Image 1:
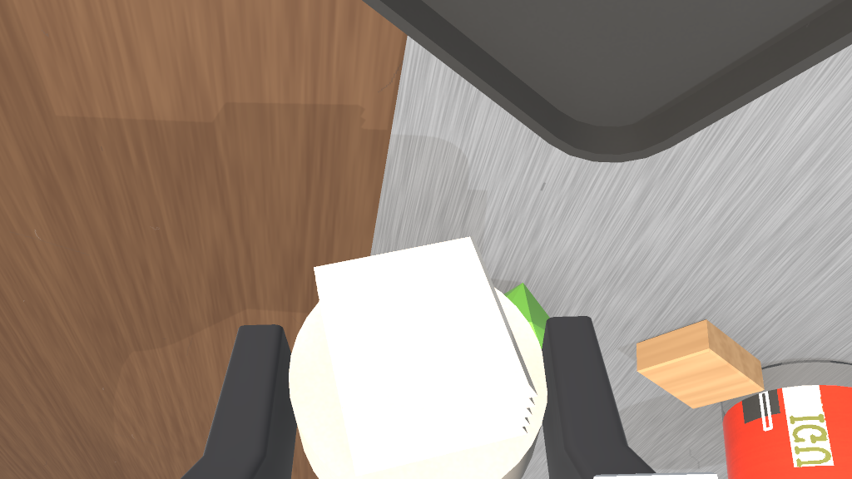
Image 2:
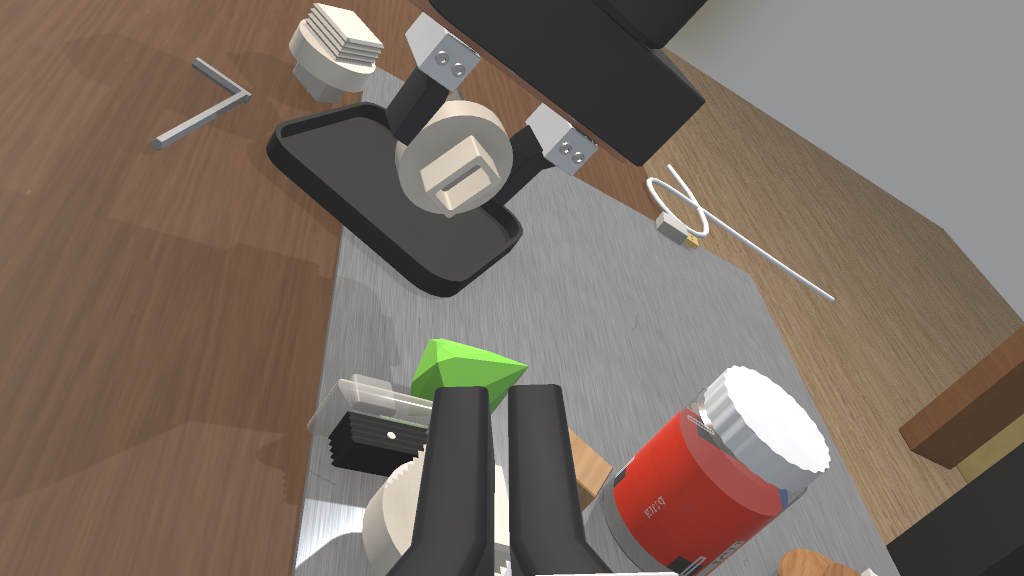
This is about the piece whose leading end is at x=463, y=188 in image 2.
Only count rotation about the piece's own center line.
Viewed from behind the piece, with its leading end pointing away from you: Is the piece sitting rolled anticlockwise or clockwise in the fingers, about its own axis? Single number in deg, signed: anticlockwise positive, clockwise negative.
14
